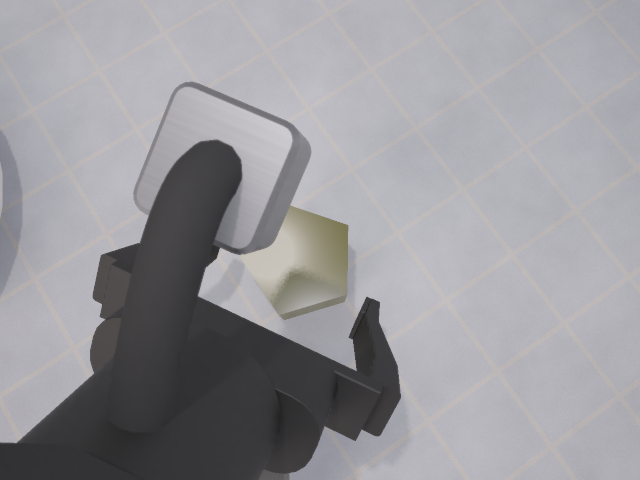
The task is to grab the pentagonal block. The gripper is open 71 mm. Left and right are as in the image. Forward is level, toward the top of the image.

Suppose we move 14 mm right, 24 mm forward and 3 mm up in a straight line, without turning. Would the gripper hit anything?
No
